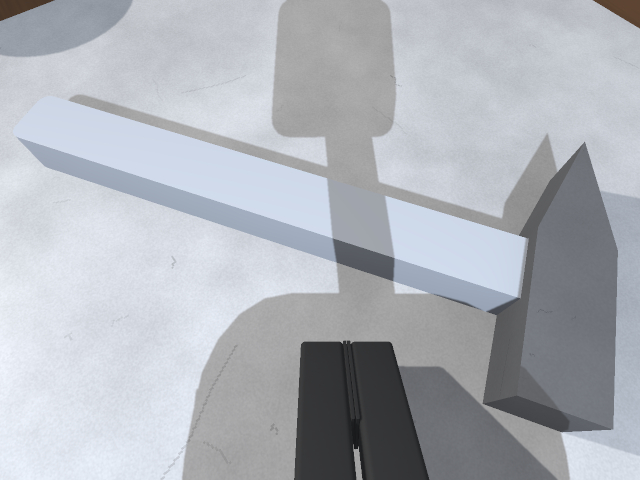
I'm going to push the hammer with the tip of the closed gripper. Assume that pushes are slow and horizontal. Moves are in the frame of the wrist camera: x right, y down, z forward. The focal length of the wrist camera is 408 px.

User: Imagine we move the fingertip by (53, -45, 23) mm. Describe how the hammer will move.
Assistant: It slides, and turns clockwise by about 45° (seen from above).

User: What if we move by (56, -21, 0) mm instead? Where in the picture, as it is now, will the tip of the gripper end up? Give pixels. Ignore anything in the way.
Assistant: (525, 286)

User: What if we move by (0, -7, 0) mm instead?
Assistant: (346, 330)

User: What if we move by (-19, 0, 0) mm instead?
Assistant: (285, 354)

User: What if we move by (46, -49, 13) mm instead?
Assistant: (478, 199)
